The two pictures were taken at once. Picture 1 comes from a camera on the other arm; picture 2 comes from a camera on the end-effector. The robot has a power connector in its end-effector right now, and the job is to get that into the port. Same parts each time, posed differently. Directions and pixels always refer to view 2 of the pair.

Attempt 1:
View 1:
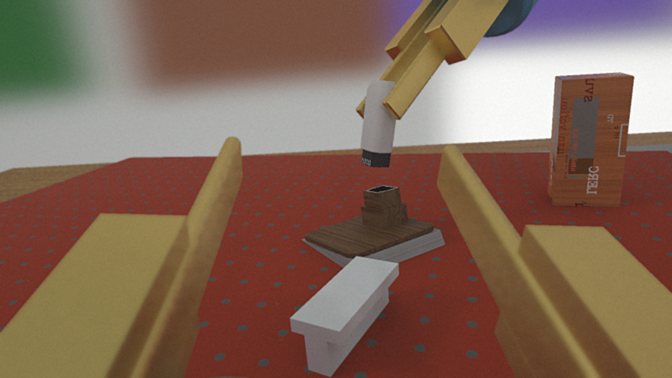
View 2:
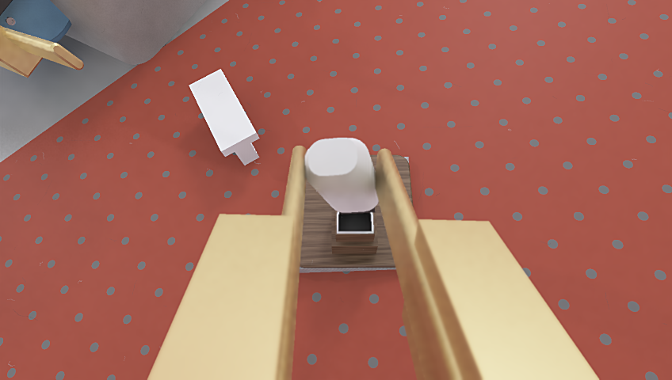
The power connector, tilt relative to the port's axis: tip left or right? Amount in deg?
9° right
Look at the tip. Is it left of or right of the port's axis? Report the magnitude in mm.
1 mm right
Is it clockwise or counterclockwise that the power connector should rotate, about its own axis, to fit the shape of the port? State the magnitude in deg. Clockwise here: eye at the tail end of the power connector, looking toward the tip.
0°
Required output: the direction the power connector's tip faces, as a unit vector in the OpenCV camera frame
[0.19, 0.26, 0.95]

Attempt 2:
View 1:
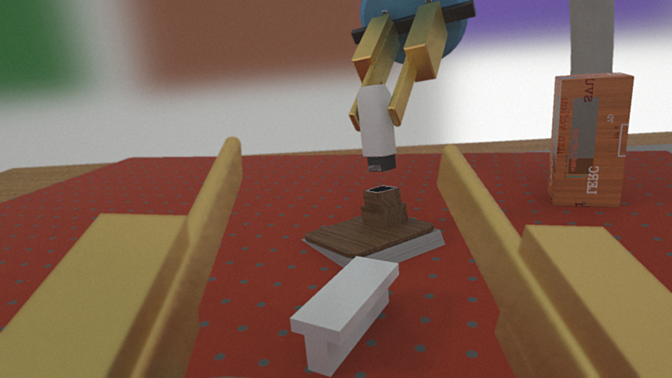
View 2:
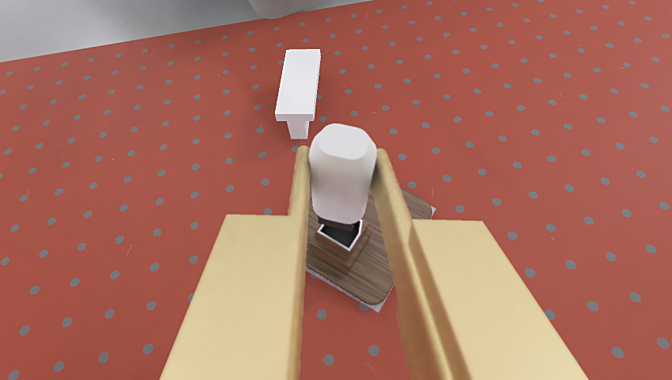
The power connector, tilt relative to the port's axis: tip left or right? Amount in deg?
1° right
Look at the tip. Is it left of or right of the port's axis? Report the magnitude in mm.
2 mm left
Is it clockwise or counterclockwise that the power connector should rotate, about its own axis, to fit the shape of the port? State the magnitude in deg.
18° clockwise
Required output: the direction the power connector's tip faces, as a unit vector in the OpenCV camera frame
[-0.02, 0.46, 0.89]

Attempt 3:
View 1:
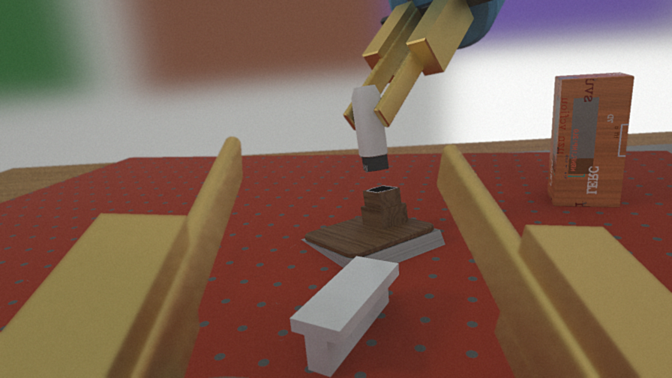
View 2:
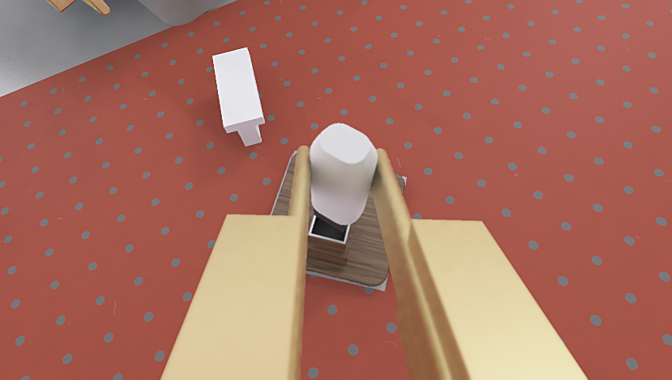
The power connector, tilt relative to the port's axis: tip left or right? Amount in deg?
0°
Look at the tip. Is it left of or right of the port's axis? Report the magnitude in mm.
2 mm right
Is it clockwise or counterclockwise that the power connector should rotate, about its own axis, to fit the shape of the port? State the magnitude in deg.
18° counterclockwise
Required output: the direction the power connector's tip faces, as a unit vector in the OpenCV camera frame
[-0.04, 0.44, 0.90]

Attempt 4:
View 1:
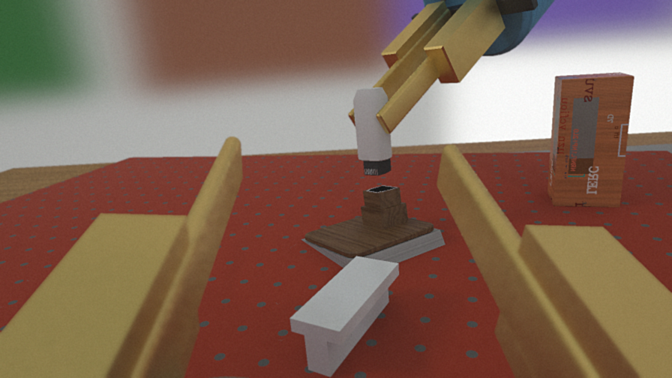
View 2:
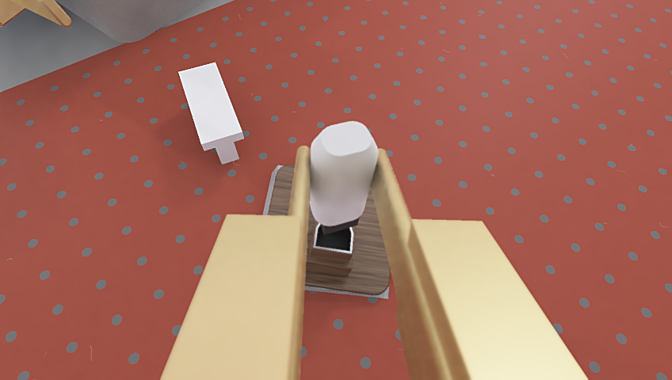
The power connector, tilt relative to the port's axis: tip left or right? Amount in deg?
5° right
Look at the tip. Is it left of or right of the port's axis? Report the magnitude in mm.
2 mm left
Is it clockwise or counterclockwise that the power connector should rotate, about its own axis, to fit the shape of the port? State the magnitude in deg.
25° clockwise
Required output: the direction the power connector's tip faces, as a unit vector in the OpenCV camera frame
[-0.06, 0.50, 0.86]
